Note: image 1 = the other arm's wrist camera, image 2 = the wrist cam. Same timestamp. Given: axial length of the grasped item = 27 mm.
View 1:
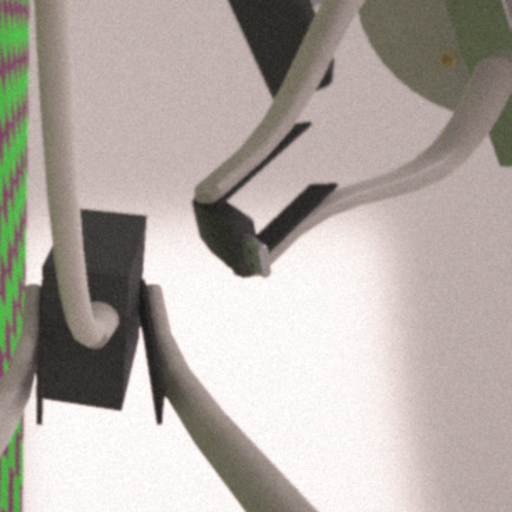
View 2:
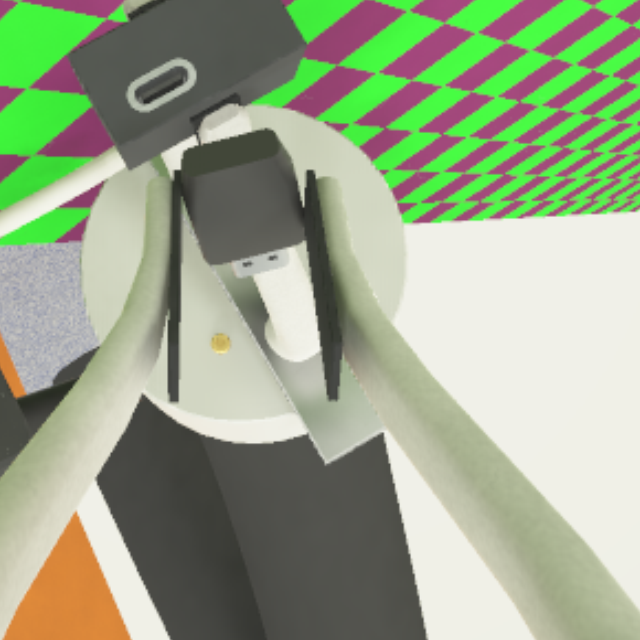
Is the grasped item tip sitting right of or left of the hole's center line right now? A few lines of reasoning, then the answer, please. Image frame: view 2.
Tip at (261, 266), hole at (161, 85)
Gap along the axis ≈ 1.8 mm
Pushed straight in, it lands at (261, 266)
Its miss has a component of 100.6 px right
Scale that way ≈ 6.84 px/mm
Offset = 100.6 / 6.84 = 14.7 mm
=> right
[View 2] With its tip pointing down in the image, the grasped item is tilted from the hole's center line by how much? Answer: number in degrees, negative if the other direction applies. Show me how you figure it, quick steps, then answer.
Tip at (261, 266)
20 mm back along its center line: (239, 184)
If it were straight, that would be at (270, 258)
The difference has a component of 75.4 px up in the image
At about 7.78 px/mm, that's 75.4 / 7.78 = 9.7 mm
Its tail end leans asin(9.7 / 20) = 29° that way, so its tip points down in the image
=> +29
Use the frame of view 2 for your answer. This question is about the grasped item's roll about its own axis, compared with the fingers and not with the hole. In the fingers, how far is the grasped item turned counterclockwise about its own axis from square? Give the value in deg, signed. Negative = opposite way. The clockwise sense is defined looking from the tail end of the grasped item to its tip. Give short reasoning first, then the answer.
Across its tip, its midline runs from (234, 273) to (289, 259)
Square in the fingers, that would run from (233, 269) to (290, 263)
So it's rolled about 10° counterclockwise
=> +10
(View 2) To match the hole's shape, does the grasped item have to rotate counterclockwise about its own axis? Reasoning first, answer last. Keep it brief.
Across its tip, its midline runs from (234, 273) to (289, 259)
Matched to the hole, that would run from (237, 279) to (286, 252)
So it's rolled about 17° clockwise
=> yes
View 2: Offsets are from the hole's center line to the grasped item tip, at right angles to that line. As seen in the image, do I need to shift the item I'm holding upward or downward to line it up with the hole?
upward
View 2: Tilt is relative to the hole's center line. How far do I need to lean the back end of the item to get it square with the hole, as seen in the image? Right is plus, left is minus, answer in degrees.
11°
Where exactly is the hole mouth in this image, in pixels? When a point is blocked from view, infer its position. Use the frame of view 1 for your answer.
(120, 253)
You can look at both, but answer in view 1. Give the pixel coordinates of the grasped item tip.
(265, 262)
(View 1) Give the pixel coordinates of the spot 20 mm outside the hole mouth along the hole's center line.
(134, 213)
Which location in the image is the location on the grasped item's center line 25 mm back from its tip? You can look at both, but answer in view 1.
(208, 219)
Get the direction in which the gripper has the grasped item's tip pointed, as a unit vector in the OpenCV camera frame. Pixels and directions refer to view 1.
[0.31, 0.40, -0.86]
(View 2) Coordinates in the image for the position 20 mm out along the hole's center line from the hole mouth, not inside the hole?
(157, 54)
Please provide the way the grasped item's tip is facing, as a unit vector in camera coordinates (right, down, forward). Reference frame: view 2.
[0.15, 0.60, 0.78]
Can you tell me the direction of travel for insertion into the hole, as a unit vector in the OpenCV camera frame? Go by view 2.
[-0.05, 0.14, 0.99]
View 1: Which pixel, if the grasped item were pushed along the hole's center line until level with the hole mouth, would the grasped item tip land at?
(265, 267)
